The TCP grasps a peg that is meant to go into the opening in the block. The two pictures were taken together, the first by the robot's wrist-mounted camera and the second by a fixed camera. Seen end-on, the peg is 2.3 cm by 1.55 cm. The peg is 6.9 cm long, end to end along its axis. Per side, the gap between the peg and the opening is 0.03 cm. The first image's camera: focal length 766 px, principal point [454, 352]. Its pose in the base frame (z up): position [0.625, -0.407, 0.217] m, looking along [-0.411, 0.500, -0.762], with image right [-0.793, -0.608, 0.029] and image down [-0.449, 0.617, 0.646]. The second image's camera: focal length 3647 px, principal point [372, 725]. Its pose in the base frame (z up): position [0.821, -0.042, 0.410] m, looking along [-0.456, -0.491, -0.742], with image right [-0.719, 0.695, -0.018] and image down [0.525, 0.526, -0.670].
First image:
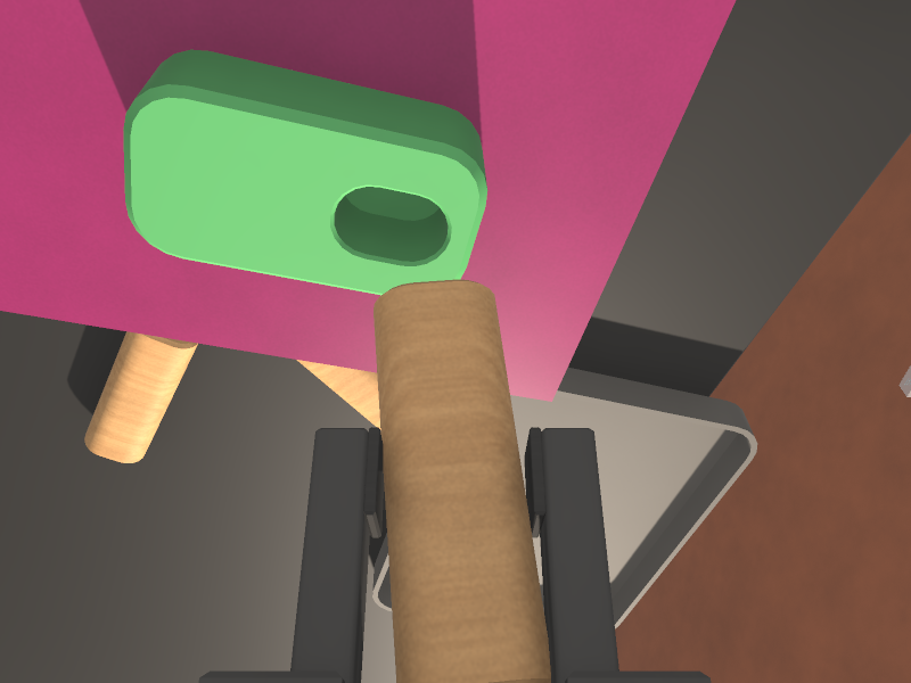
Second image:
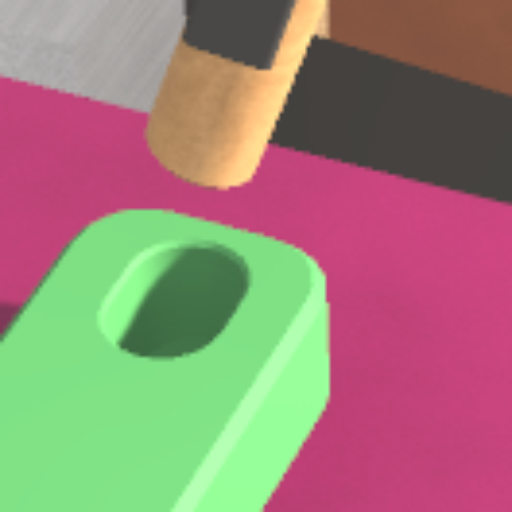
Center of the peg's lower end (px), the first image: [434, 300]
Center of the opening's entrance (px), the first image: [391, 227]
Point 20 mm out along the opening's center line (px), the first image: [387, 283]
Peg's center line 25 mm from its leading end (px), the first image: [447, 421]
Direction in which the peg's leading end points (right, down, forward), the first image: [-0.10, -0.87, 0.49]
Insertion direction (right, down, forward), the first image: [-0.03, -0.65, 0.76]
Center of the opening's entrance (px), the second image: [175, 297]
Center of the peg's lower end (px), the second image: [203, 138]
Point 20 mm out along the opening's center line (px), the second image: [166, 183]
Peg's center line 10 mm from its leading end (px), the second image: [226, 81]
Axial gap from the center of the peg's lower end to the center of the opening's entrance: 21 mm
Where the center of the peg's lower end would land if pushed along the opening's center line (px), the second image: [211, 258]
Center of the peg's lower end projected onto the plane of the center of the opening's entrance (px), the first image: [433, 241]
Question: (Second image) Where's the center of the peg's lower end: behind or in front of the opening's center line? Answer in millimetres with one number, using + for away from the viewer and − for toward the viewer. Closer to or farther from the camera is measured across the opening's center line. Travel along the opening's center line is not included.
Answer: 8
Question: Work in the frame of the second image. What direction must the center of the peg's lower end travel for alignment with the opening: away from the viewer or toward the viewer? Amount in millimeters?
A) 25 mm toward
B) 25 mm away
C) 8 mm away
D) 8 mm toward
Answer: D
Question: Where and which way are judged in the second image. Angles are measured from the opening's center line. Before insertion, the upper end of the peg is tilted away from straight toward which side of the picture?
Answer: Right
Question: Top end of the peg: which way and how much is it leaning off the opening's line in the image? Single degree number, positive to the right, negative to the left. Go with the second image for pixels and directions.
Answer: 21°
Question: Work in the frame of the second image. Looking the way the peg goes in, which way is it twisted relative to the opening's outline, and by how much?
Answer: Counterclockwise, 14°
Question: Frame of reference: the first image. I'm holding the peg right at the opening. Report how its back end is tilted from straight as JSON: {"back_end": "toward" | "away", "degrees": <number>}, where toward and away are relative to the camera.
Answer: {"back_end": "away", "degrees": 20}
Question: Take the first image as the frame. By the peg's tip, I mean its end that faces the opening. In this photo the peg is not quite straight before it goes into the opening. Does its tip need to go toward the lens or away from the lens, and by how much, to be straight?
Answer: Away from the lens, 20°
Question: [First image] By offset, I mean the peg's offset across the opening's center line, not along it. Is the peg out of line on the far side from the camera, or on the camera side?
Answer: On the far side from the camera, 3 mm.
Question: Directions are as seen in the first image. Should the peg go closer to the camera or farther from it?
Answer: Closer
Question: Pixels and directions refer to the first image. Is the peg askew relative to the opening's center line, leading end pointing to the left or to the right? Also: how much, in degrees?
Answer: 6° left
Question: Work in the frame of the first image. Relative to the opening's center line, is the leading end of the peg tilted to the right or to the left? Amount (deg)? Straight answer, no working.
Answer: 6° left
